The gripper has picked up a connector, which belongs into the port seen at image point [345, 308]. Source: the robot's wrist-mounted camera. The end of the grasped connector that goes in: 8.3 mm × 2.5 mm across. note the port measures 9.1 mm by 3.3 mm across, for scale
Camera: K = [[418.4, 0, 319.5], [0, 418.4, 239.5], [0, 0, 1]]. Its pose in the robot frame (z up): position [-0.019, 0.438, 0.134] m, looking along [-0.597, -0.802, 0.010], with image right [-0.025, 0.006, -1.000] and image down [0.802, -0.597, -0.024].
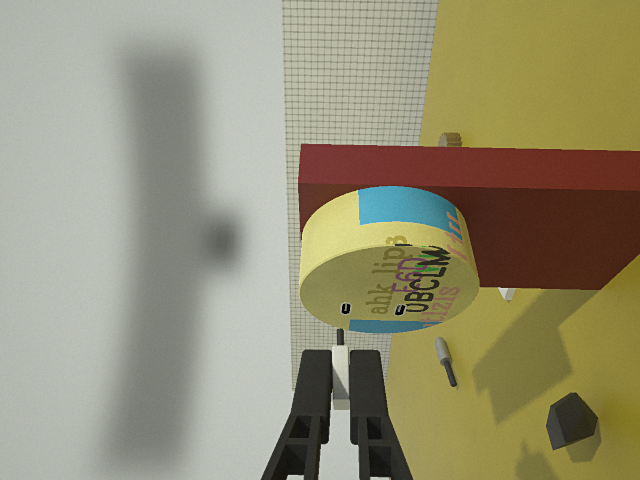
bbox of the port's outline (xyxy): [341, 303, 350, 313]
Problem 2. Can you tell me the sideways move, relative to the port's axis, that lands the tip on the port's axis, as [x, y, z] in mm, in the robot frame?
[0.0, -13.5, -2.9]
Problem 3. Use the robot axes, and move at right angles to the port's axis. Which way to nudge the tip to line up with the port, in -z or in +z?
-z
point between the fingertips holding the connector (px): (341, 361)
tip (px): (340, 332)
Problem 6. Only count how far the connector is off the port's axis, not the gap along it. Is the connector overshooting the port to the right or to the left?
left
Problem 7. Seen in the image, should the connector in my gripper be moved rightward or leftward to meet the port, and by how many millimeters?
Rightward, 2.2 mm
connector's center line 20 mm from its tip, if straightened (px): (340, 390)
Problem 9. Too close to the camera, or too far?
Too close.
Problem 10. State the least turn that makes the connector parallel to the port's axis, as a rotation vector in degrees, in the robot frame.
[0, -1, 0]
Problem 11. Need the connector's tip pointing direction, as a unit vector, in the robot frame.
[-1.00, 0.00, 0.01]
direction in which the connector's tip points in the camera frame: [0.01, -0.80, 0.60]
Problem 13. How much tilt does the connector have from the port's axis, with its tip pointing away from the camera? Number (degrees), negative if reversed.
0
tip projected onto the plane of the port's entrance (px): (340, 291)
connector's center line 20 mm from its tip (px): (341, 390)
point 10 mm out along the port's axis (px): (346, 331)
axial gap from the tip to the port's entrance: 16.6 mm
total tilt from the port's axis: 1°
